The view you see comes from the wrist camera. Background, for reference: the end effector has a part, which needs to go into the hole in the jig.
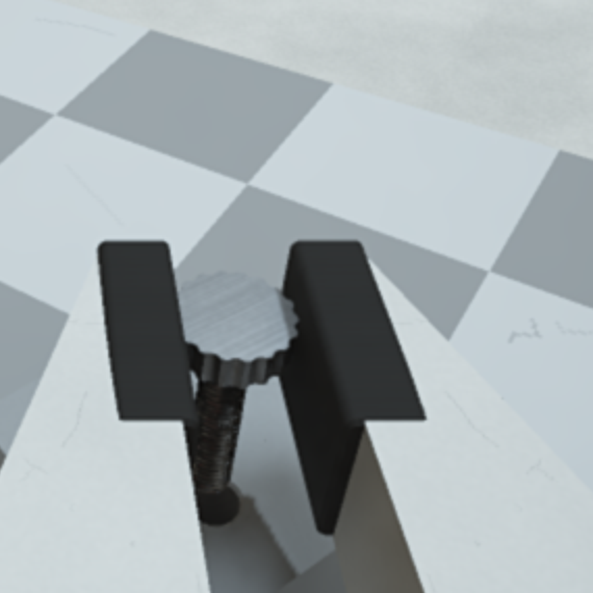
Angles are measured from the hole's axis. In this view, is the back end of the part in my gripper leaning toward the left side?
No

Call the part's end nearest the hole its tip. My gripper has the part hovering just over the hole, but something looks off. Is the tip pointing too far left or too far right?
Too far left.

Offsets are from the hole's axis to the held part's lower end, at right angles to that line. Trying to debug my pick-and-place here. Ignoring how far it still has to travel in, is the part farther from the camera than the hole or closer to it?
Closer

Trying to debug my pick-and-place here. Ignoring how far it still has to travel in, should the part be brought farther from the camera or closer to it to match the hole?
Farther

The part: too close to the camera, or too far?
Too close

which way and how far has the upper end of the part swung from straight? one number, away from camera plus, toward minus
+3°

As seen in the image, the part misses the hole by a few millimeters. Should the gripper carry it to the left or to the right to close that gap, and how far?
To the right, 0.9 mm

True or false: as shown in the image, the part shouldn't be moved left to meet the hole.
True
